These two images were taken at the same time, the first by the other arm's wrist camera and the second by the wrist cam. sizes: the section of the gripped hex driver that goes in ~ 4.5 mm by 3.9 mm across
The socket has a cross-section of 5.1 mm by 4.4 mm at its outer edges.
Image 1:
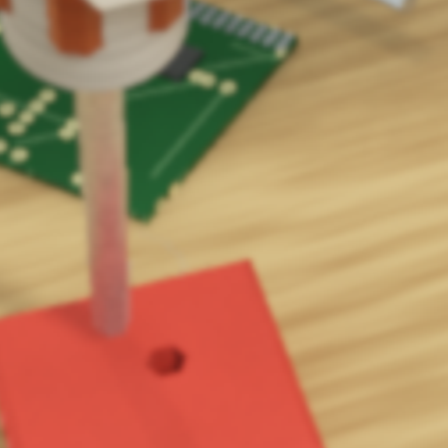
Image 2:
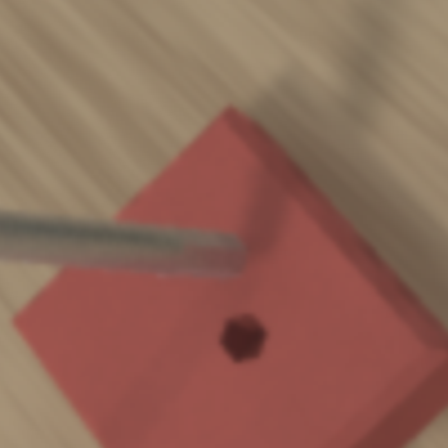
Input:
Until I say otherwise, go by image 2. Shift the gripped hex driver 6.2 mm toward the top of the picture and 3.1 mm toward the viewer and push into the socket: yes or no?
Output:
No. That move goes the wrong way. Tilt the gripped hex driver's back end 15° toward the top of the picture and 6° toward the viewer, pivoting on its leading end. Move the gripped hex driver 6.2 mm toward the bottom of the picture and 3.1 mm toward the viewer. Then guide it straight in.
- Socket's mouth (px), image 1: [166, 360]
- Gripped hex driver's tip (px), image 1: [111, 322]
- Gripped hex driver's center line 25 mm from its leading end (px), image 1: [105, 217]
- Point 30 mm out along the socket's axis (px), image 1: [145, 174]
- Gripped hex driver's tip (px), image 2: [231, 256]
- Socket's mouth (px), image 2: [243, 337]
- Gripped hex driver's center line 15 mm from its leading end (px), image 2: [128, 246]
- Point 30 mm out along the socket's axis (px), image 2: [89, 255]
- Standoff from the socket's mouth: 3.3 mm
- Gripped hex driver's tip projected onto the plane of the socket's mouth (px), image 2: [247, 265]
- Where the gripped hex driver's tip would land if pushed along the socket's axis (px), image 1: [114, 341]
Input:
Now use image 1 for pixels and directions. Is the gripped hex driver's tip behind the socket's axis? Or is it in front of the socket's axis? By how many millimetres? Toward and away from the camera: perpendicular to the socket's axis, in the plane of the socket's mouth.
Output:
4.0 mm behind
